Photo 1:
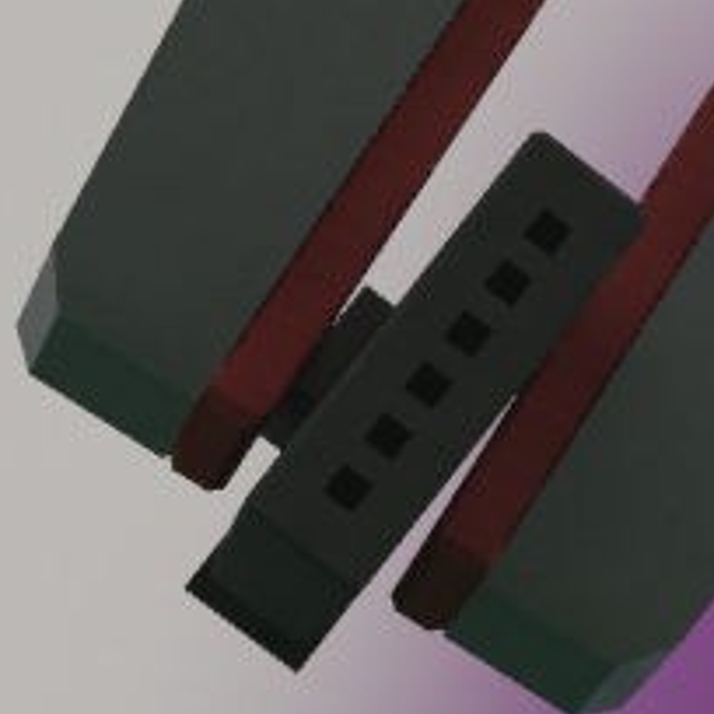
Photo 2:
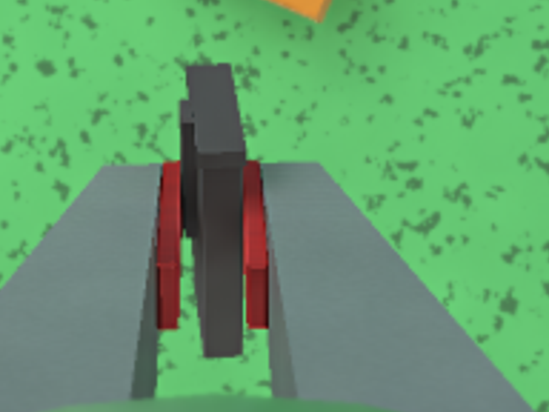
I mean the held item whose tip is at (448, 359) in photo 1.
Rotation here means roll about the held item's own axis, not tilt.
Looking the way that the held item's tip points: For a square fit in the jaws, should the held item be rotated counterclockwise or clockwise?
clockwise
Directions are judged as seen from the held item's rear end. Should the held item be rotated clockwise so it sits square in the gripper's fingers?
yes
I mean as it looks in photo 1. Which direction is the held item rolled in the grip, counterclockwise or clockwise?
clockwise
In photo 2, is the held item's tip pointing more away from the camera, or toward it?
away
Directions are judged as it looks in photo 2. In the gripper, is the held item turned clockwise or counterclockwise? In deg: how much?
counterclockwise, 5°
